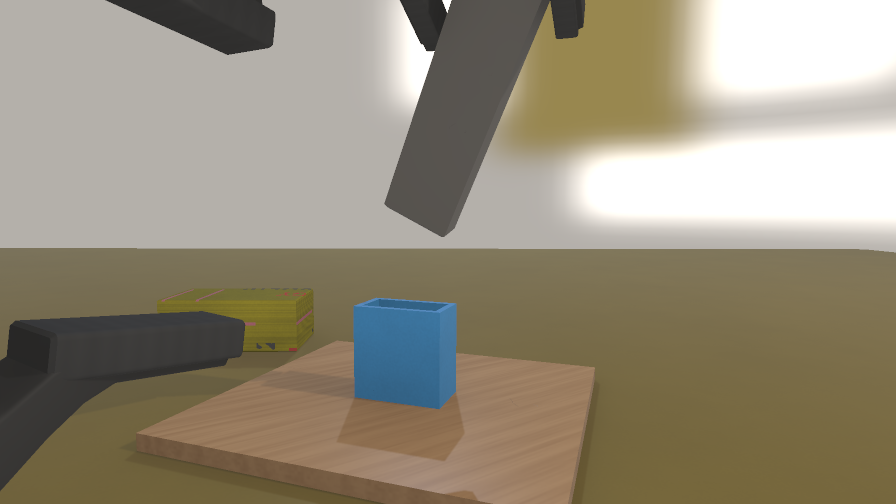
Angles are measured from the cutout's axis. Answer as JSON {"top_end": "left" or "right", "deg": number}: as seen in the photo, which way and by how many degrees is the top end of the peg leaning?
{"top_end": "right", "deg": 18}
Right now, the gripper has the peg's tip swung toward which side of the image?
Left
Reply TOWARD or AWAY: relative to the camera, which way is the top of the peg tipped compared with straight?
TOWARD
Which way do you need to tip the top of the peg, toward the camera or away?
away
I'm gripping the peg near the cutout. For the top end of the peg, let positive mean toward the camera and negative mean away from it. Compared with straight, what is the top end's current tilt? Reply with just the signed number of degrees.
26
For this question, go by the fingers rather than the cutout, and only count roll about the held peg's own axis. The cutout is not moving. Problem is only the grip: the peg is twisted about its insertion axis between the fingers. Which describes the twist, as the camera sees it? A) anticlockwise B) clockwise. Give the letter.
B
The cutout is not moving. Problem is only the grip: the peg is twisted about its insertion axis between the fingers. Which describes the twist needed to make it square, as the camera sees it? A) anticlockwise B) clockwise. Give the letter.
A
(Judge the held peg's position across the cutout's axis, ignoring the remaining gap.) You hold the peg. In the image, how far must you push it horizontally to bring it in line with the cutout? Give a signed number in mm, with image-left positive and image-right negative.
+4.4 mm
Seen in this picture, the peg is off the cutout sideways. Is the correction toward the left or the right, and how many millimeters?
Toward the left, 4.4 mm
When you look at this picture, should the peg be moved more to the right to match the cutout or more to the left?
left
